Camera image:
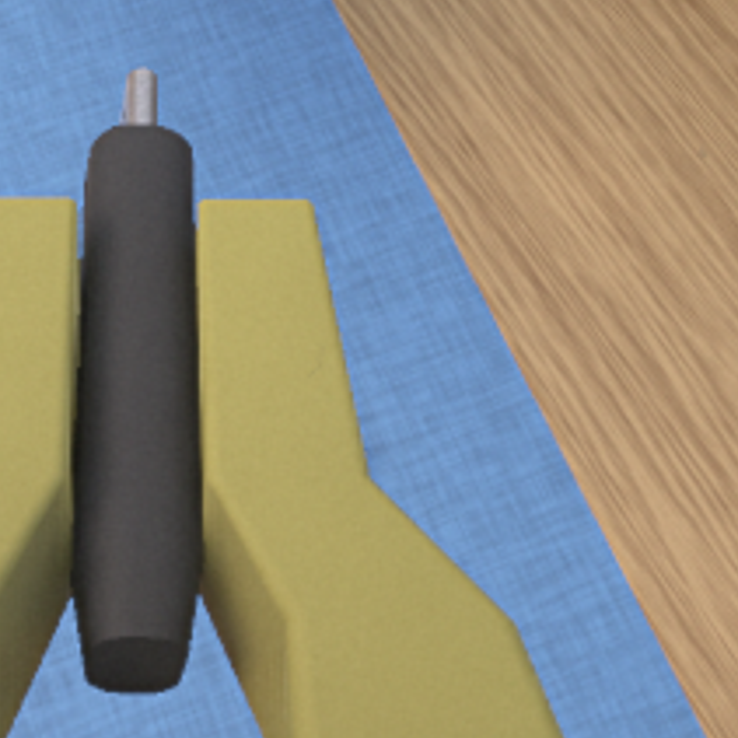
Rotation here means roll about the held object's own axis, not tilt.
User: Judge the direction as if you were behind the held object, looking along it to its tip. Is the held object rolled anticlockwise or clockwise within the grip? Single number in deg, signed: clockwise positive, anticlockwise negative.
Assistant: 7
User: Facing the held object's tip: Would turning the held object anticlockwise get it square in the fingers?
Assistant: No
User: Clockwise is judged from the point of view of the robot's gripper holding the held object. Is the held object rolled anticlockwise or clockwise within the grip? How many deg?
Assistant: Clockwise, 7°
